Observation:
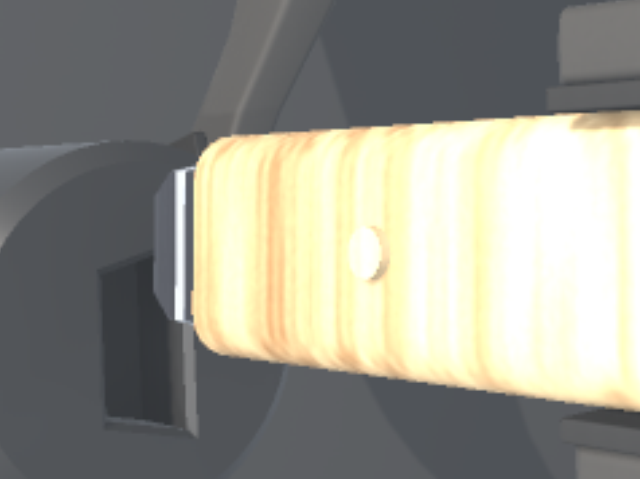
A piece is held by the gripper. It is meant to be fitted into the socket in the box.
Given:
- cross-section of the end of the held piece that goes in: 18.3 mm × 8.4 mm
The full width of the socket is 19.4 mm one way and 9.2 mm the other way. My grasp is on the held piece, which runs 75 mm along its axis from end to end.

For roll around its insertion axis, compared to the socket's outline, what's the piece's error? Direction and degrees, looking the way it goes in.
Clockwise 3°
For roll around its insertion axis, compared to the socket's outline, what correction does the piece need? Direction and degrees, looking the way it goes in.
Counterclockwise 3°
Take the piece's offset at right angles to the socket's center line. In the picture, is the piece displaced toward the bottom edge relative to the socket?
No
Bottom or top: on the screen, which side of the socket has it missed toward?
top
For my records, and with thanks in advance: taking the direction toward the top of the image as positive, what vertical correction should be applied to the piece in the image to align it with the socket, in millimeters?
-10.3 mm
